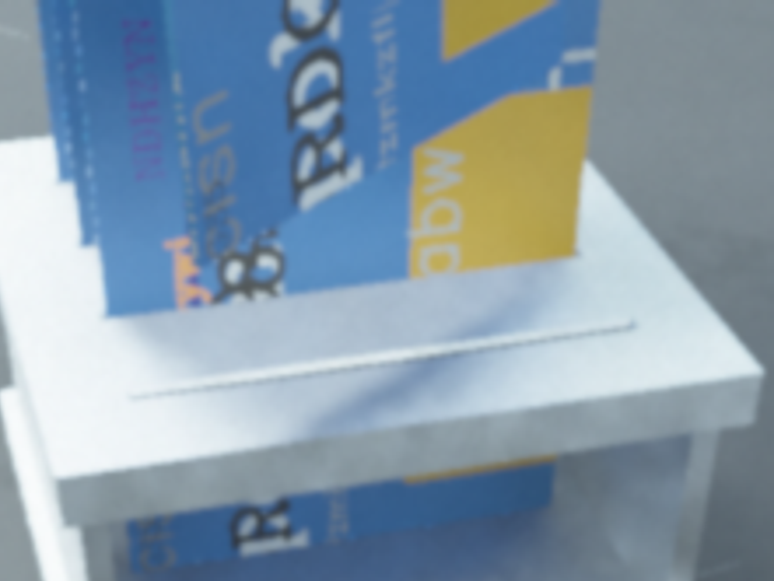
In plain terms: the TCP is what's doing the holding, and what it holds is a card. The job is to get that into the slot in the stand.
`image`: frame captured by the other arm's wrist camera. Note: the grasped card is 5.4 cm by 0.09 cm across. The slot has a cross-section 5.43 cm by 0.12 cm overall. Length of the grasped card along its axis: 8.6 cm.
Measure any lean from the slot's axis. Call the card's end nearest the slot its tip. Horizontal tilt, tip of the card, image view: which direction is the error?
Right
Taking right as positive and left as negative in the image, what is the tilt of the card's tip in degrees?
2°
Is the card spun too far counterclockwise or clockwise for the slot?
Counterclockwise
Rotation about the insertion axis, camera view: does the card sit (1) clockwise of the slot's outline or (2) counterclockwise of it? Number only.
2
